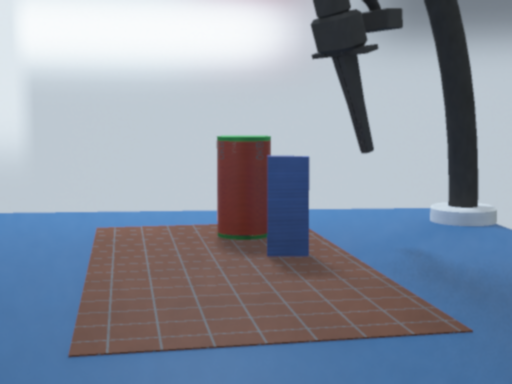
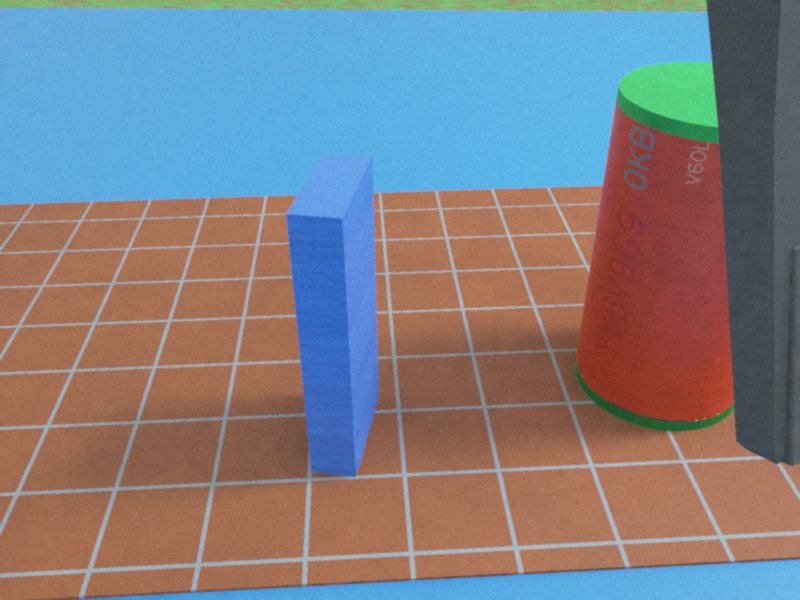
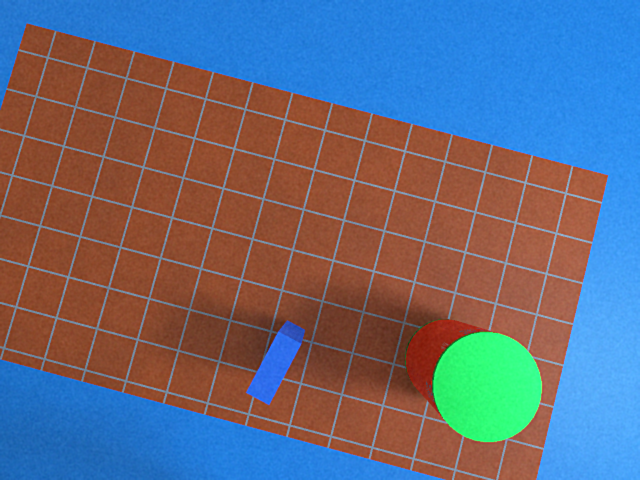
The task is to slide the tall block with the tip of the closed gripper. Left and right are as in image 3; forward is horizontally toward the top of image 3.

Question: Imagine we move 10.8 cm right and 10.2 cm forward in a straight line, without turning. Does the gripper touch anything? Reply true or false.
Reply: true
